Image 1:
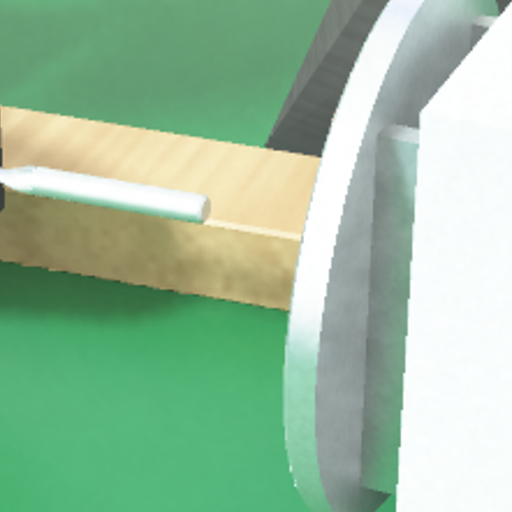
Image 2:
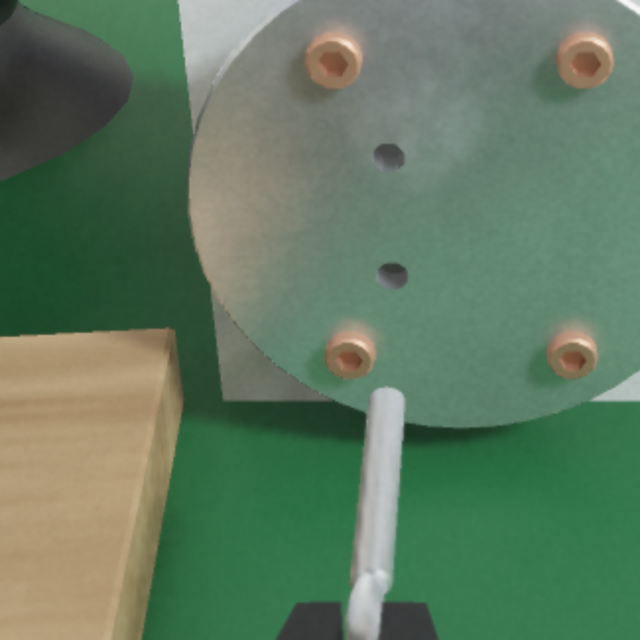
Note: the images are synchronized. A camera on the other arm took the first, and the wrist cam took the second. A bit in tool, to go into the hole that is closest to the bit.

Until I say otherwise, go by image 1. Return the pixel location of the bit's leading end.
(206, 210)

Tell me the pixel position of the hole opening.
(411, 268)

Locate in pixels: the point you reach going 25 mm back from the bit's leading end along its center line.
(18, 177)

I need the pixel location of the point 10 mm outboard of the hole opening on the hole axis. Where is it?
(331, 250)

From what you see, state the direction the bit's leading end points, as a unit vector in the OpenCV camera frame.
[0.96, 0.15, -0.25]

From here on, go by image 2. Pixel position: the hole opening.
(392, 276)

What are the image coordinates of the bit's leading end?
(387, 398)

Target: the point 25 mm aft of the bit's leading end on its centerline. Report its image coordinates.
(368, 610)

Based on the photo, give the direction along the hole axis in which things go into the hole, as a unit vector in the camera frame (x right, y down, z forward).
[0.00, -0.45, 0.89]

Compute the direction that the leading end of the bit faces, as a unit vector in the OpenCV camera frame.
[0.00, -0.49, 0.87]

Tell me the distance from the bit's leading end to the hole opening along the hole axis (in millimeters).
25.5 mm

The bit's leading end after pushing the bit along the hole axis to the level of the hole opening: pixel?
(400, 258)

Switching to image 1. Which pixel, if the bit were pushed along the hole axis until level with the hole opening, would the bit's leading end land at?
(409, 255)

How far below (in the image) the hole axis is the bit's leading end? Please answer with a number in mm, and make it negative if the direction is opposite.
-1.5

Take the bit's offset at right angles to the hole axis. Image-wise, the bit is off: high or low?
High

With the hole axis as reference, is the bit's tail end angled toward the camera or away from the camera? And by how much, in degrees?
Away, 1 degree

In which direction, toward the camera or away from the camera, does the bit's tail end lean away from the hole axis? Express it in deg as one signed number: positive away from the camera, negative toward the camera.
1

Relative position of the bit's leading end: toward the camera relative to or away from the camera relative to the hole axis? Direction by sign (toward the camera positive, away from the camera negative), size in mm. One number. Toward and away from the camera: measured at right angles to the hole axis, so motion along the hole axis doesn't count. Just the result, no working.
2.1

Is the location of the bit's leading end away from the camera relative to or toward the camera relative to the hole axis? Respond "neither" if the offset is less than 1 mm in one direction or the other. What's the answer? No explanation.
Toward
